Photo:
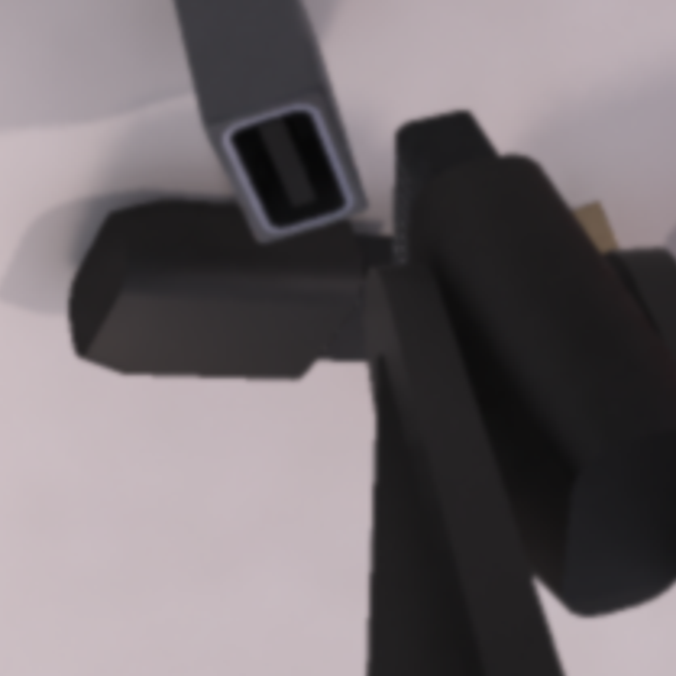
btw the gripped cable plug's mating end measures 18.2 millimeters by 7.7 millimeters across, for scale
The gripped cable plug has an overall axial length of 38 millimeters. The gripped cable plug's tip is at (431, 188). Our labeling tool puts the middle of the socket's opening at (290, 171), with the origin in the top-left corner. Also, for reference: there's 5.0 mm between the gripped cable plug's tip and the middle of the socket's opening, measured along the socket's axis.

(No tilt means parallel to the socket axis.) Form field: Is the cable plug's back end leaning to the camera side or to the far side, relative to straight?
The back end leans 12° to the camera side.
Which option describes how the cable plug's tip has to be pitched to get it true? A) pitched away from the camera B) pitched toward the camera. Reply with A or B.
B
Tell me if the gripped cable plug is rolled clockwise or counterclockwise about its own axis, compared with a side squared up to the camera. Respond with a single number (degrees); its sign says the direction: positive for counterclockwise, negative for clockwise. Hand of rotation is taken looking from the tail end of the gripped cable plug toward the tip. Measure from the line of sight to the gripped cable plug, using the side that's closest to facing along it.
-24
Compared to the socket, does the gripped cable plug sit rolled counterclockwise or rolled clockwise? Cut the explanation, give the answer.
clockwise
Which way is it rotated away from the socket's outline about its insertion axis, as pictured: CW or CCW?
CW
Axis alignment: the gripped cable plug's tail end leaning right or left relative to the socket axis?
right
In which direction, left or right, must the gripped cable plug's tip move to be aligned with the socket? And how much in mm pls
left, 12.2 mm
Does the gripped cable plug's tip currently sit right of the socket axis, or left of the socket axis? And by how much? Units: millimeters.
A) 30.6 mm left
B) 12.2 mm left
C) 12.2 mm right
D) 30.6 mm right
C
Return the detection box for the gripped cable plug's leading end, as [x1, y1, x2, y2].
[391, 104, 473, 268]
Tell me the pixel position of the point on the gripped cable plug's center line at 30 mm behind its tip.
(579, 438)
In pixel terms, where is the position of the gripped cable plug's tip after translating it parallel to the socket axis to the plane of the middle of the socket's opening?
(416, 145)
